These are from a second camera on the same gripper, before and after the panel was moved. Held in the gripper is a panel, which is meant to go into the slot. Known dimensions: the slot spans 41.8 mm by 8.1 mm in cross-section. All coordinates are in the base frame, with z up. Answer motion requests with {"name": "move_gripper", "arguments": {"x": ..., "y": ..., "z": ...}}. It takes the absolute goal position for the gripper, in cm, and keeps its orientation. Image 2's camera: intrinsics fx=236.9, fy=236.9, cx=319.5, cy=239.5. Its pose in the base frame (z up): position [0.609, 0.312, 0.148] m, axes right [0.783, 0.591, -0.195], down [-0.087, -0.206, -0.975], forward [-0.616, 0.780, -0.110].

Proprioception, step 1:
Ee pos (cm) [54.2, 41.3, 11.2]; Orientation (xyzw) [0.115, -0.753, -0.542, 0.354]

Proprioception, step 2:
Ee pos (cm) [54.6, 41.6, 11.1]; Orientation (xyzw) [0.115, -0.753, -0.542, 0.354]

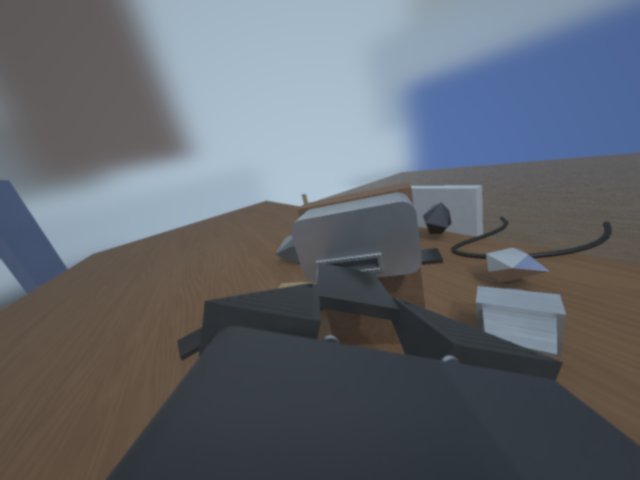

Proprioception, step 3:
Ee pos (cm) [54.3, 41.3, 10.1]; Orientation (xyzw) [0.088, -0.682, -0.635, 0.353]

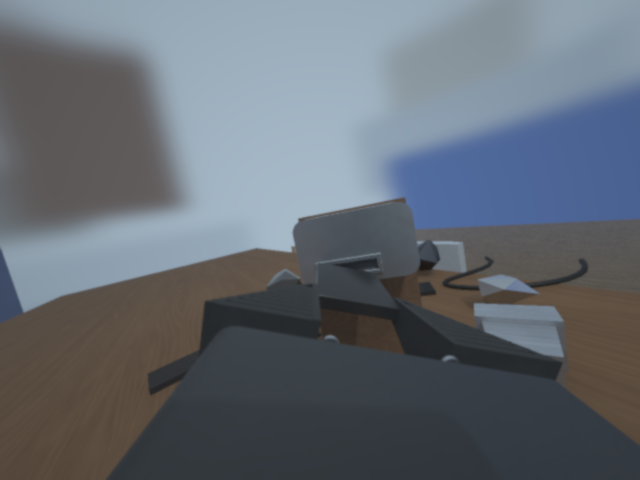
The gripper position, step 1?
[54.2, 41.3, 11.2]

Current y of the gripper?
41.3 cm
